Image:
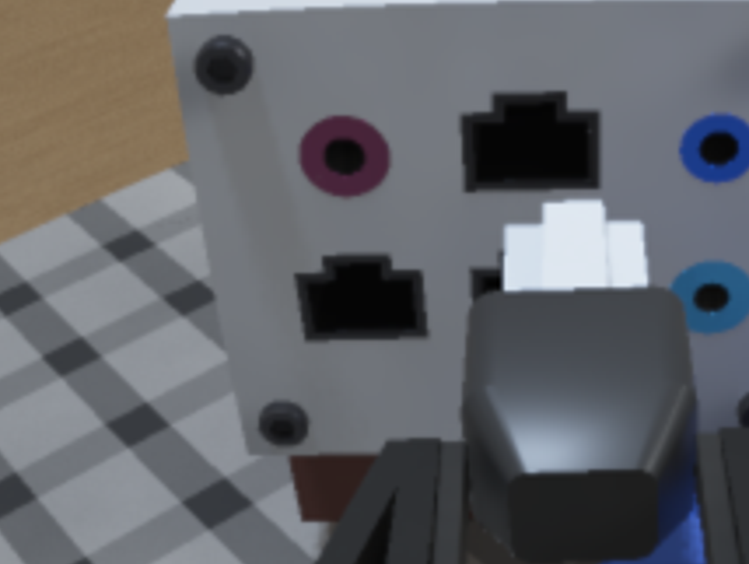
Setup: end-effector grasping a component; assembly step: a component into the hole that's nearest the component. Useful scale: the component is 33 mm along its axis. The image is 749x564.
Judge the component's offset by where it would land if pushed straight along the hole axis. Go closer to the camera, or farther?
Farther.
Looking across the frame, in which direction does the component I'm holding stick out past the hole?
To the right.
